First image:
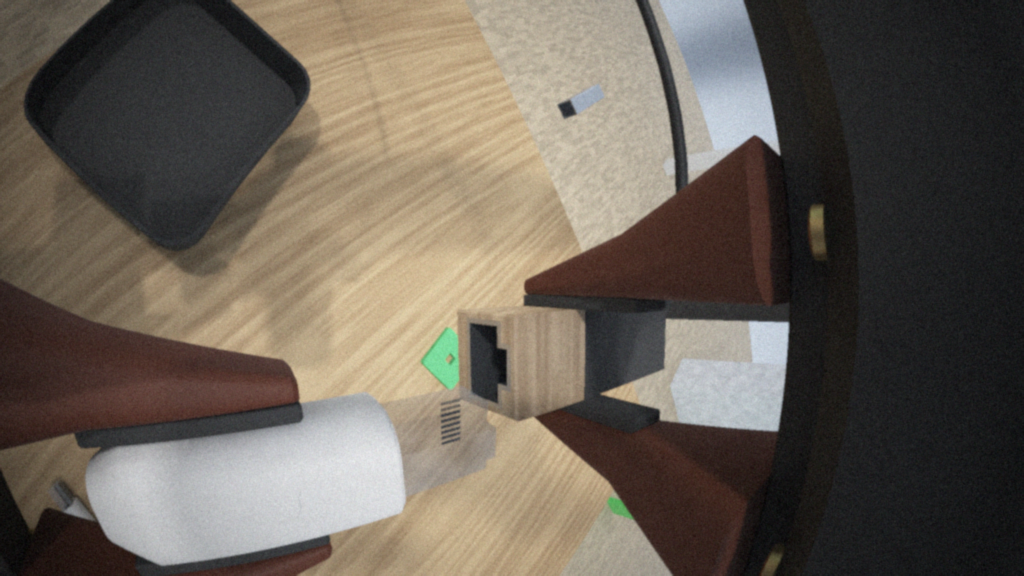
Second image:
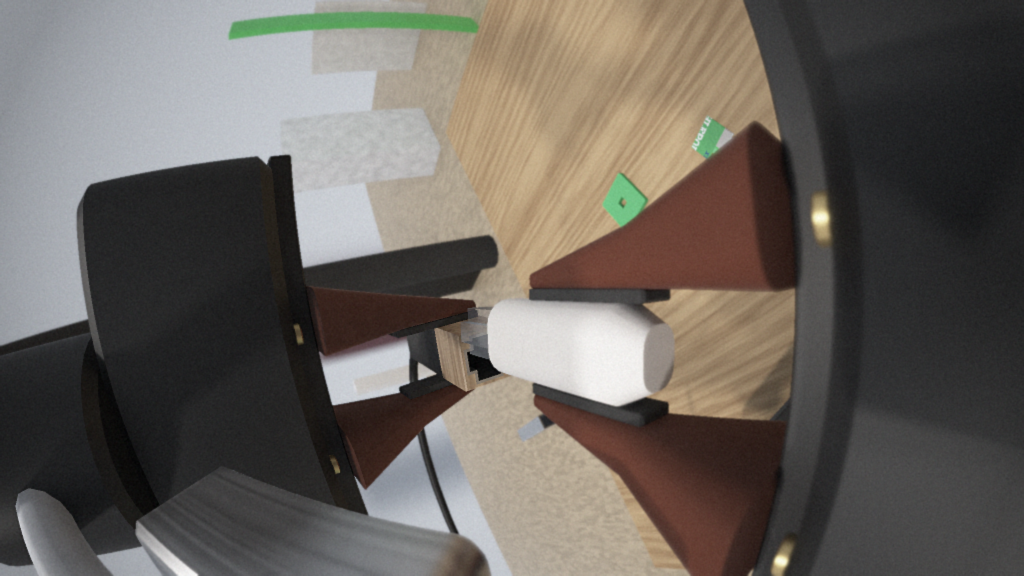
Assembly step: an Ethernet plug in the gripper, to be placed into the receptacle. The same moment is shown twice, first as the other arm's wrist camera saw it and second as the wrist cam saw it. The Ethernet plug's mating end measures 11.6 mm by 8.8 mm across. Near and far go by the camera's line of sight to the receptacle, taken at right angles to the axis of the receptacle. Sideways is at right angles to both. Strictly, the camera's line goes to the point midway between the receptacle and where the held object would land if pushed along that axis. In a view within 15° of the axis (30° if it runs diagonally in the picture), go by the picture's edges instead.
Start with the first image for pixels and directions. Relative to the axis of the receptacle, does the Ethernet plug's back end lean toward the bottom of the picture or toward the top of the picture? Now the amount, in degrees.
down, 2°

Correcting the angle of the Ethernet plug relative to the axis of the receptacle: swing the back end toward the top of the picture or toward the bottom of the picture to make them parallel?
up

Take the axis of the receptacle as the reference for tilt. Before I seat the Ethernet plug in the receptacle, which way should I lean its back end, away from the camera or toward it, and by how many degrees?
Toward the camera, by 2 degrees.

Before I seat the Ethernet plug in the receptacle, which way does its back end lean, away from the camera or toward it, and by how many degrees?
Away from the camera, by 2 degrees.

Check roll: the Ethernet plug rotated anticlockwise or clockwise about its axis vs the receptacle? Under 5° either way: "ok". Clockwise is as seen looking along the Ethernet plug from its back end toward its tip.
clockwise

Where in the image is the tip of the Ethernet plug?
(474, 426)

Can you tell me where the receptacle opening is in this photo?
(483, 362)

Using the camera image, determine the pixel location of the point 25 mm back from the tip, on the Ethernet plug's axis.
(312, 469)

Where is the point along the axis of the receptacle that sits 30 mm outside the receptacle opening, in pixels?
(292, 388)

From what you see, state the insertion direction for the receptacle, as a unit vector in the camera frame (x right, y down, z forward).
[0.75, -0.02, 0.66]

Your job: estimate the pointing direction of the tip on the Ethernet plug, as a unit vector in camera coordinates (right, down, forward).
[0.77, -0.06, 0.64]

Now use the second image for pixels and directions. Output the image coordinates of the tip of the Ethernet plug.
(479, 329)

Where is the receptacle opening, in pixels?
(486, 356)

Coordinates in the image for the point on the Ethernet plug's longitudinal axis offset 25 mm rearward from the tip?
(540, 340)

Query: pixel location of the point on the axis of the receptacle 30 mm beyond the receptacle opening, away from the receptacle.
(557, 383)

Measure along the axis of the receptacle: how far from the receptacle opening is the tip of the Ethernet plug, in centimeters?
0.44 cm

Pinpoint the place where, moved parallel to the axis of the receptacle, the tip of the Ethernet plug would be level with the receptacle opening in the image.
(471, 327)

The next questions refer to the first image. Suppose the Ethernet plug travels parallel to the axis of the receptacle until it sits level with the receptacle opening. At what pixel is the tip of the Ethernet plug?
(497, 420)

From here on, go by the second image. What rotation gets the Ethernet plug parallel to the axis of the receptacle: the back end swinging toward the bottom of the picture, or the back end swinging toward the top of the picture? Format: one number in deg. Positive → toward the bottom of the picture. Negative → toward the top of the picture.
3

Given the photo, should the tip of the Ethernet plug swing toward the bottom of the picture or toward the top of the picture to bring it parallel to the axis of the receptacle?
up

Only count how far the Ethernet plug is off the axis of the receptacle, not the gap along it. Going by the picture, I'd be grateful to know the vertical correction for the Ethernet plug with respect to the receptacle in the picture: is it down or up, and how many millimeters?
Down, 6.1 mm

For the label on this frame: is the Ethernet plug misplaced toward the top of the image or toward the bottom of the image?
Top
